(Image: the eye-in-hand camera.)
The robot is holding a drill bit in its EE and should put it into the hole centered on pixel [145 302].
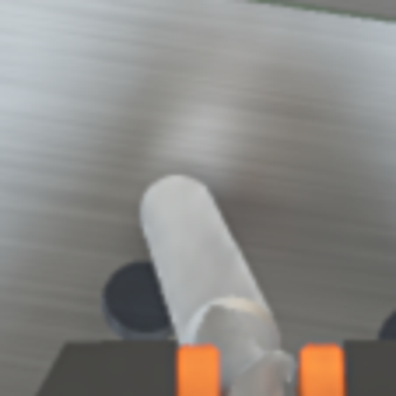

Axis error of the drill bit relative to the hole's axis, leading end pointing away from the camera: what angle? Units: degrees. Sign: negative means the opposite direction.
2.5
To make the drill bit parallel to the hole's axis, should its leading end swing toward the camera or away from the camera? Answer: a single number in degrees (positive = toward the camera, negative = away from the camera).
2.5
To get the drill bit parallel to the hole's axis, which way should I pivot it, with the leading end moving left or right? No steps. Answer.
right
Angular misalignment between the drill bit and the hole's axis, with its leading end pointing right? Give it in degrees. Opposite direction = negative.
-5.5
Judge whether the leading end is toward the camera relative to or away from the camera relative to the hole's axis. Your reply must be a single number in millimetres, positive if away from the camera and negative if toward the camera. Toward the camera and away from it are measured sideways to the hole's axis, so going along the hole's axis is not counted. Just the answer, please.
-6
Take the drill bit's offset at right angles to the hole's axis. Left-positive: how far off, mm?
-1 mm
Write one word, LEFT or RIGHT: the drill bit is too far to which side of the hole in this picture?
RIGHT
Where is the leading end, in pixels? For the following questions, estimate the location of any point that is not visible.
[176, 210]
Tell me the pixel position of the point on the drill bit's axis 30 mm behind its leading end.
[237, 360]
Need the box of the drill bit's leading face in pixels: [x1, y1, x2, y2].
[147, 181, 206, 239]
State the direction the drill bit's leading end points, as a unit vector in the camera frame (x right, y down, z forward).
[-0.09, -0.10, 0.99]
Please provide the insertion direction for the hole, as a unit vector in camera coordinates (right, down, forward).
[0.01, -0.14, 0.99]
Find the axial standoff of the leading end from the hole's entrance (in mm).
2 mm
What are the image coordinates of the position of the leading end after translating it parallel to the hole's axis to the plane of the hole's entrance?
[177, 203]
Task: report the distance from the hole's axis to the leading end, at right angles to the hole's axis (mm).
6 mm
